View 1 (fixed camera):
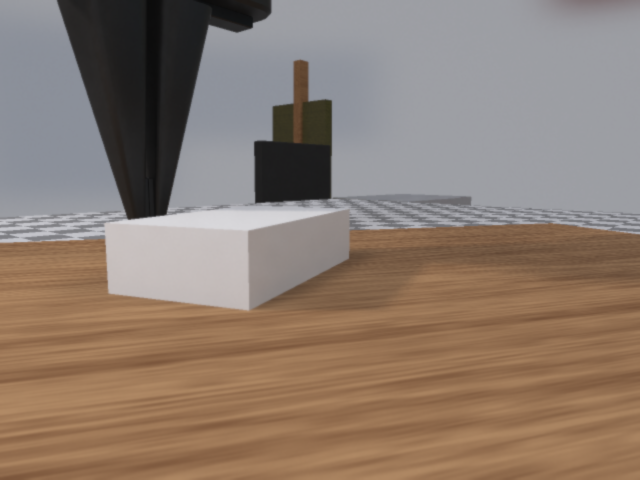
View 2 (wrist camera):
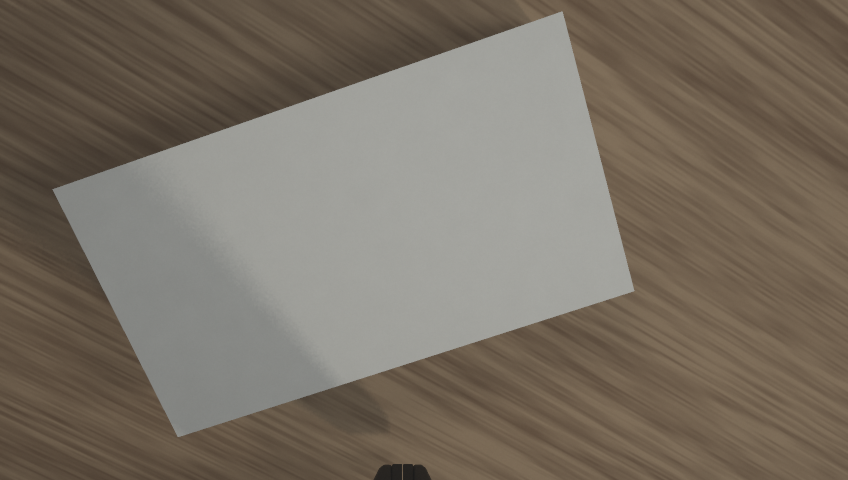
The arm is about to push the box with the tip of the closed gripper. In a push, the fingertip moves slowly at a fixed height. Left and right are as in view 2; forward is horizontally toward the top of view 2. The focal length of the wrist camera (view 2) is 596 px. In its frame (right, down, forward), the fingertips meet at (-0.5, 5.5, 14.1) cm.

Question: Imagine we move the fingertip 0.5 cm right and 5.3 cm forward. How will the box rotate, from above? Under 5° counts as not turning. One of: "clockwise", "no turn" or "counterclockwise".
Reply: counterclockwise

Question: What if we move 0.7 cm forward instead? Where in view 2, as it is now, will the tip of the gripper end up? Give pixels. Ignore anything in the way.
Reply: (402, 445)
